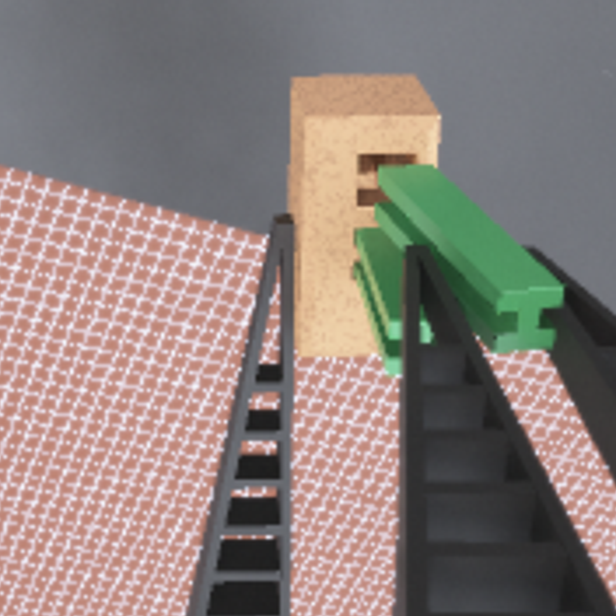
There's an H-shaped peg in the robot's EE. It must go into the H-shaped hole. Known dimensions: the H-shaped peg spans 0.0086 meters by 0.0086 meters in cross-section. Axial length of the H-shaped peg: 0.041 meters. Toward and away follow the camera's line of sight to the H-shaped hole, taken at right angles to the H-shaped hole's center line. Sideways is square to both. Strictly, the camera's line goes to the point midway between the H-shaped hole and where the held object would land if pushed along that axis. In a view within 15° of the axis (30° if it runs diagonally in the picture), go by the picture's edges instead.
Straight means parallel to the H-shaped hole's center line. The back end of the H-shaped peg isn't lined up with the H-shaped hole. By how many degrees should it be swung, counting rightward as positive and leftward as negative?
-10°
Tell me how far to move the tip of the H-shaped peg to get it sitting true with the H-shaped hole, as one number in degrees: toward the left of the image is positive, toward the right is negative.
-10°
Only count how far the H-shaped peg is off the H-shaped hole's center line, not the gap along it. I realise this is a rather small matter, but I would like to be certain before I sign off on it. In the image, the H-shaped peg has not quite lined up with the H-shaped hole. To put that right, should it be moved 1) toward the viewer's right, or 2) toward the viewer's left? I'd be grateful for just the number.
2
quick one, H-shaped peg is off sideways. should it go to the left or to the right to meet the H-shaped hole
to the left
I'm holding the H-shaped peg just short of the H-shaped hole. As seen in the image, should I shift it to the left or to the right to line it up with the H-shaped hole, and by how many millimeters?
To the left, 1.6 mm
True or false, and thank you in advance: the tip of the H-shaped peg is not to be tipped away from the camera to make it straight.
False
